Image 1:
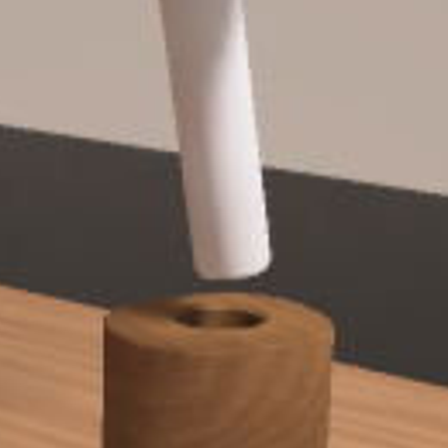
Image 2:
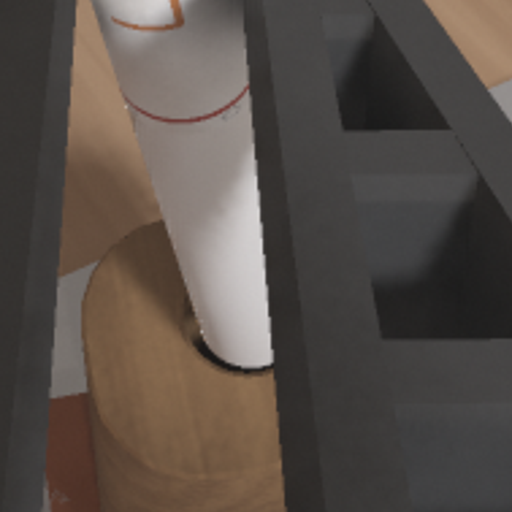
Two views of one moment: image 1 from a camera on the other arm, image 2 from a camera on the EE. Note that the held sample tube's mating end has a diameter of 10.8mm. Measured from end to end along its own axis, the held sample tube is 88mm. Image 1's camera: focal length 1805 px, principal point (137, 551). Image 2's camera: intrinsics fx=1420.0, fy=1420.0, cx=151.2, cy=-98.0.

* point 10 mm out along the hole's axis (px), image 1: (220, 248)

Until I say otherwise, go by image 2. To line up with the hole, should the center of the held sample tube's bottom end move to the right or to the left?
left

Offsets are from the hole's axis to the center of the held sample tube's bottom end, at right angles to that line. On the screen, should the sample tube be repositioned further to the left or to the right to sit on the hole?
It should be repositioned further to the left.
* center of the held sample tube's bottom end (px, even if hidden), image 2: (253, 318)

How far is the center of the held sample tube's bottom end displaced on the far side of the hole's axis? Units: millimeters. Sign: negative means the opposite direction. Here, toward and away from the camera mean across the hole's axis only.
-5
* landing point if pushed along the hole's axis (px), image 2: (250, 352)
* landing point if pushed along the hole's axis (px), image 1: (231, 324)
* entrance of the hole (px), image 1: (219, 316)
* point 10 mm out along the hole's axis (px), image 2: (249, 266)
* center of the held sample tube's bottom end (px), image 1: (233, 269)
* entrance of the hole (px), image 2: (245, 310)
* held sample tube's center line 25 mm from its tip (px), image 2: (220, 192)
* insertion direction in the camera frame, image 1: [-0.01, 0.92, 0.39]

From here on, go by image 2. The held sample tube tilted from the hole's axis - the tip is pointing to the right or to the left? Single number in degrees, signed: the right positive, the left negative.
9

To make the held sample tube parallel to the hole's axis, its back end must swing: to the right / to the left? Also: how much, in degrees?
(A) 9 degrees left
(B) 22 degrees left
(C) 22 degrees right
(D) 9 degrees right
D
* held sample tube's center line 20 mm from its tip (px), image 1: (216, 129)
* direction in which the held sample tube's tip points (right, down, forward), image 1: [0.14, 0.90, 0.42]
